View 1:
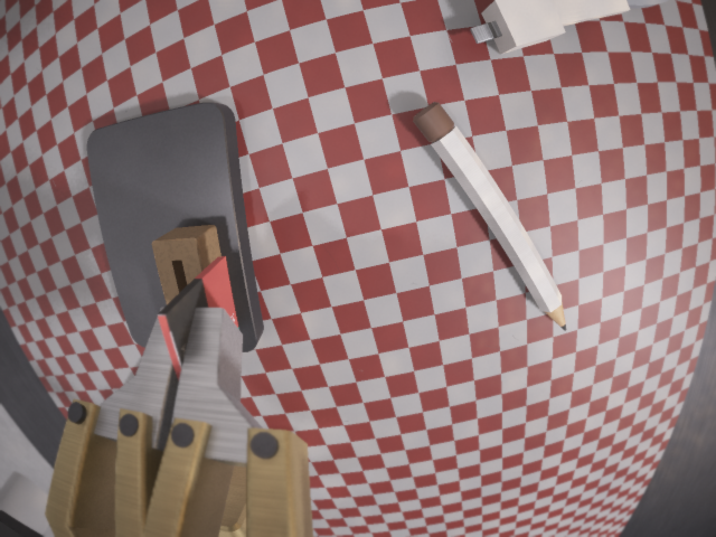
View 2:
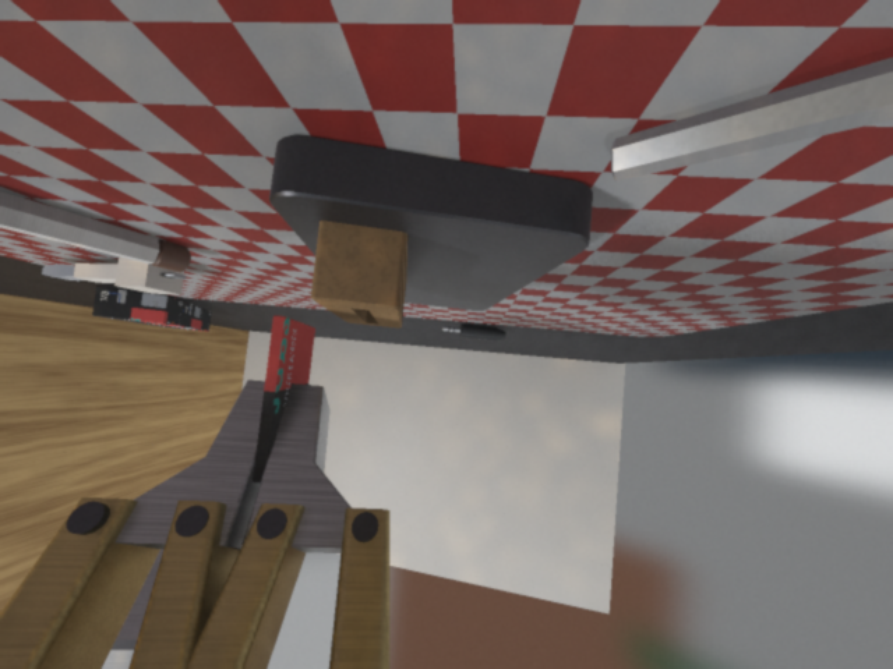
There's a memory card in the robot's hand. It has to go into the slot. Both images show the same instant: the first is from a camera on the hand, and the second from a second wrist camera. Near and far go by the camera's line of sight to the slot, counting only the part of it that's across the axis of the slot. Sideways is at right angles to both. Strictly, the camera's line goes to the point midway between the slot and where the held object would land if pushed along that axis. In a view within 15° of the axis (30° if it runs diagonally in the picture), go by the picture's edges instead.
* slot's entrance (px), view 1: [186, 301]
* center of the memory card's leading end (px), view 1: [229, 298]
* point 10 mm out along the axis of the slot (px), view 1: [170, 317]
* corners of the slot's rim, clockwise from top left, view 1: [171, 260], [181, 260], [201, 338], [191, 337]
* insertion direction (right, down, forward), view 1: [0.03, -0.37, 0.93]
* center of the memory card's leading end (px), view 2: [297, 322]
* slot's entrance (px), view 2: [367, 317]
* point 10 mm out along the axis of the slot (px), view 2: [362, 360]
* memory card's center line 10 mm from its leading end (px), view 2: [292, 365]
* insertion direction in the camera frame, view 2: [0.10, -0.99, 0.06]
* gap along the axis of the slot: 2.6 mm
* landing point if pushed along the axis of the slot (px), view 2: [299, 311]
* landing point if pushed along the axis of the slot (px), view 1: [232, 293]
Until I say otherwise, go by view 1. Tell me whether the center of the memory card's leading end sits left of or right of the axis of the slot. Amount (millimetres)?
right, 8.7 mm
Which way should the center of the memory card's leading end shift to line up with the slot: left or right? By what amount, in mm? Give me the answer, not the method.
left, 8.7 mm
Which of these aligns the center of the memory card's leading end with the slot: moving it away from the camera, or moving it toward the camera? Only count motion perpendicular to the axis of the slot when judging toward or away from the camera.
away
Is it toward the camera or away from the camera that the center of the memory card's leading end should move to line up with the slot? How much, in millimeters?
away, 13.2 mm
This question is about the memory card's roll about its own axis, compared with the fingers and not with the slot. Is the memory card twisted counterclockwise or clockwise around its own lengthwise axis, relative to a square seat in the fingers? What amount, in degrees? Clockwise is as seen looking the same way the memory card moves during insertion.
0°
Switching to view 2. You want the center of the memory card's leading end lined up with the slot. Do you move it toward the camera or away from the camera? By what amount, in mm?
toward, 5.4 mm
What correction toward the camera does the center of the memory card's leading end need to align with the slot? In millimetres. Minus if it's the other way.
5.4
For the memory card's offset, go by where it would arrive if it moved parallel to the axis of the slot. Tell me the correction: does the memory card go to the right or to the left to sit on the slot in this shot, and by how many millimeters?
To the right, 14.8 millimeters
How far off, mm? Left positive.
14.8 mm
